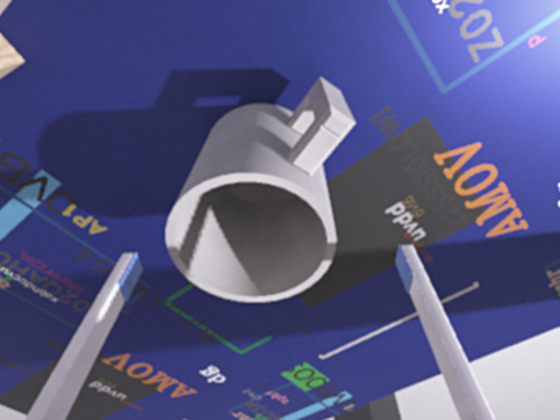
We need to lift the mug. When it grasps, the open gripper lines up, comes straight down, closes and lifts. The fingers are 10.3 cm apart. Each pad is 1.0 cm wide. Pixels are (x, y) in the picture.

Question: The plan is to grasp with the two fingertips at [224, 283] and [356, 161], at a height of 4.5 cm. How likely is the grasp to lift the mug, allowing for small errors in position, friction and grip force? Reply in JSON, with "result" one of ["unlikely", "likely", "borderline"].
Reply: {"result": "borderline"}
